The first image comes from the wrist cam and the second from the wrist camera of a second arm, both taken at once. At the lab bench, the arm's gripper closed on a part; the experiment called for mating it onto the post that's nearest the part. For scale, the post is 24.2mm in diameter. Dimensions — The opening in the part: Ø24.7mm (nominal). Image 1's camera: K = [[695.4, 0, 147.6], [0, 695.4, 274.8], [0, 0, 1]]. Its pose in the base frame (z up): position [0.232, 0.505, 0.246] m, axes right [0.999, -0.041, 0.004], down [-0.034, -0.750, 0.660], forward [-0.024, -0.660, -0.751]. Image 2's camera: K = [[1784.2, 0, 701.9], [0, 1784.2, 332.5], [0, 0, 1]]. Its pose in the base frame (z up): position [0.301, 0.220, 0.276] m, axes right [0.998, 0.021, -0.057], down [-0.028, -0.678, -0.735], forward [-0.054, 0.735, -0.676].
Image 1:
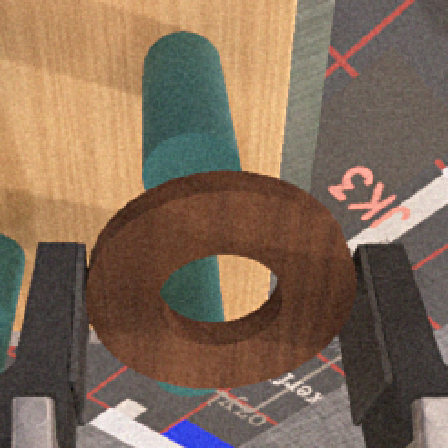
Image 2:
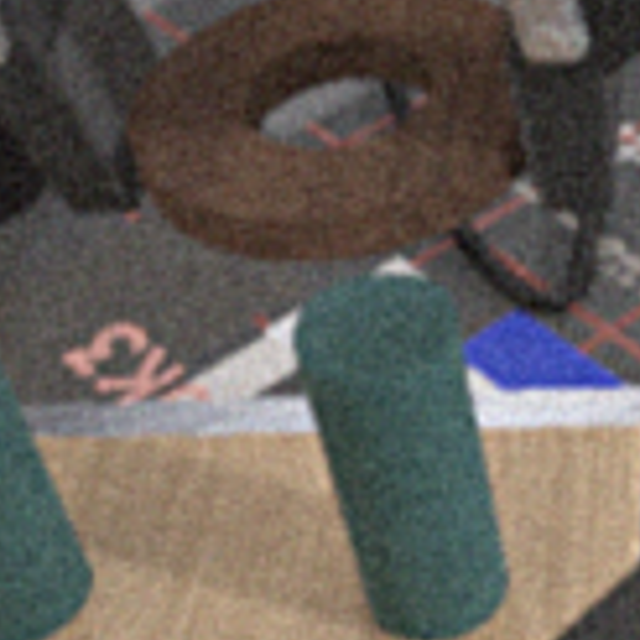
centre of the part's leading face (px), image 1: [217, 279]
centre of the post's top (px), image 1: [192, 177]
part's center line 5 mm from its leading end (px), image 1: [219, 296]
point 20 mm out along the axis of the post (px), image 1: [196, 227]
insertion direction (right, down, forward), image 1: [0.00, -0.66, 0.75]
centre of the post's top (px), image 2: [374, 325]
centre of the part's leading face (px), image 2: [347, 133]
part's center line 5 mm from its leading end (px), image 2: [340, 101]
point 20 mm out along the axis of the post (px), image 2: [347, 219]
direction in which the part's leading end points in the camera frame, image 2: [0.06, 0.73, 0.68]
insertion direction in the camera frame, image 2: [0.06, 0.73, 0.68]
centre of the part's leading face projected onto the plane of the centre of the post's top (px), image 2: [395, 332]
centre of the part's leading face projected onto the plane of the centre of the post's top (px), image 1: [205, 182]
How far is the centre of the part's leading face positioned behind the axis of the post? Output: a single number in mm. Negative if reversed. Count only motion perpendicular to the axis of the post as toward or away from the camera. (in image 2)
-3
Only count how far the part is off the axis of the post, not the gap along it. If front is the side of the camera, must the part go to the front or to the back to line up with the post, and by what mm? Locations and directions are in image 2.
To the back, 3 mm.
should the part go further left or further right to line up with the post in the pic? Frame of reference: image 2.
further left
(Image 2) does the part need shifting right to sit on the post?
no
